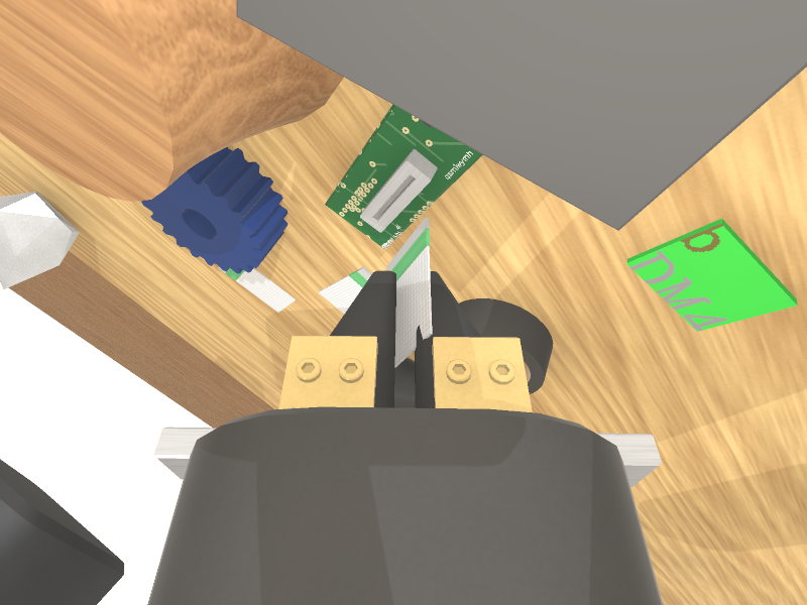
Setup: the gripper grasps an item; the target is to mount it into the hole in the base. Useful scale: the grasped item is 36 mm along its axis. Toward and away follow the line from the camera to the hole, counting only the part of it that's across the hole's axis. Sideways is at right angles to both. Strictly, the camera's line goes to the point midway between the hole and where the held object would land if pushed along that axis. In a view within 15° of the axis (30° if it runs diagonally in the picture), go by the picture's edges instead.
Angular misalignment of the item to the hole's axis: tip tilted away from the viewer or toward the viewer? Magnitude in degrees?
Away, 10 deg

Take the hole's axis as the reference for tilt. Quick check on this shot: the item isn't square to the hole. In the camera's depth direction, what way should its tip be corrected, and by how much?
Toward the camera, 10°
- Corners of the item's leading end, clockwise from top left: (425, 216), (428, 218), (390, 266), (387, 265)
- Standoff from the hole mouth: 7.1 mm
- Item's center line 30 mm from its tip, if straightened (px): (359, 329)
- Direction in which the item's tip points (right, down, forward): [0.02, -0.79, 0.61]
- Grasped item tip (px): (406, 243)

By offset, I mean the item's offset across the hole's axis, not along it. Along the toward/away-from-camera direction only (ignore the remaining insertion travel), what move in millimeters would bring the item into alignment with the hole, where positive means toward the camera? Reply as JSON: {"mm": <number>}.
{"mm": 3.8}

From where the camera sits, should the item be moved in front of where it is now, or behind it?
in front
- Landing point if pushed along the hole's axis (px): (416, 226)

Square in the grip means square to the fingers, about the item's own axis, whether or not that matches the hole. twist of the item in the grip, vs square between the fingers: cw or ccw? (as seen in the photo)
cw

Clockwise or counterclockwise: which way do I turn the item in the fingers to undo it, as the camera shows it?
counterclockwise

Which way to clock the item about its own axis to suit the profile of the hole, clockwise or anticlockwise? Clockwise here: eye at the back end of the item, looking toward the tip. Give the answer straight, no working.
Clockwise

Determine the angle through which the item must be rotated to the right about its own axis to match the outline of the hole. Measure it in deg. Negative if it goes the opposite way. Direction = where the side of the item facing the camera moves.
+3
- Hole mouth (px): (392, 200)
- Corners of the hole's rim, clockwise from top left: (410, 175), (414, 179), (376, 221), (372, 218)
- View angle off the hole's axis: 47 deg
